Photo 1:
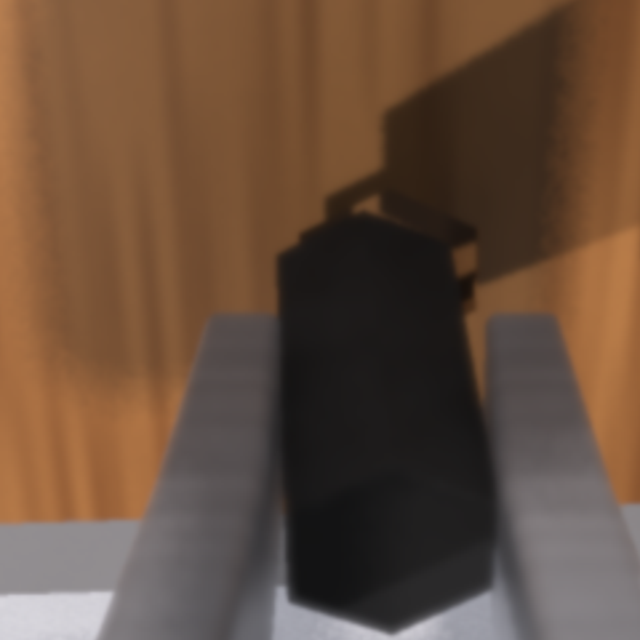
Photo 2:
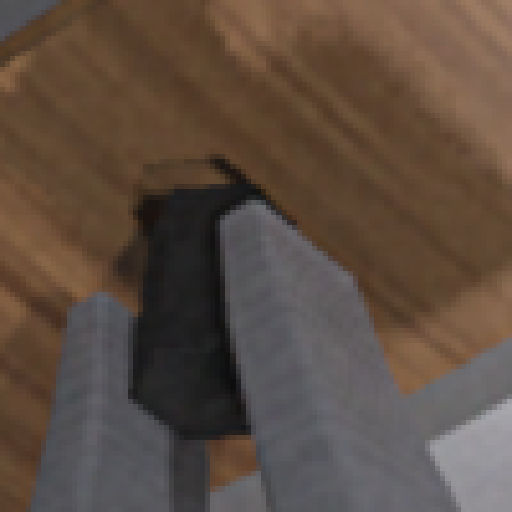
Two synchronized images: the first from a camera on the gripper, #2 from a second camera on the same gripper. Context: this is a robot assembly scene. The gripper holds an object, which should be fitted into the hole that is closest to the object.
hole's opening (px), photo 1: [389, 272]
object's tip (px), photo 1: [363, 286]
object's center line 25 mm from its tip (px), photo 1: [387, 509]
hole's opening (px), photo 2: [197, 209]
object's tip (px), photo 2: [223, 229]
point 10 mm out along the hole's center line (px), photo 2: [196, 259]
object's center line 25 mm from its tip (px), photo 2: [214, 369]
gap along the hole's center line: 4 mm
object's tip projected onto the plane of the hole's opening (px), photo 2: [222, 208]
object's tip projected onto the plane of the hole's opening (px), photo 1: [362, 256]
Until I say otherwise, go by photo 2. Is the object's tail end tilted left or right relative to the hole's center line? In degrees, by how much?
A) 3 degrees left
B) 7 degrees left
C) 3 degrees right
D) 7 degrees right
A
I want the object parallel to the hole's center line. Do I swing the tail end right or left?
right
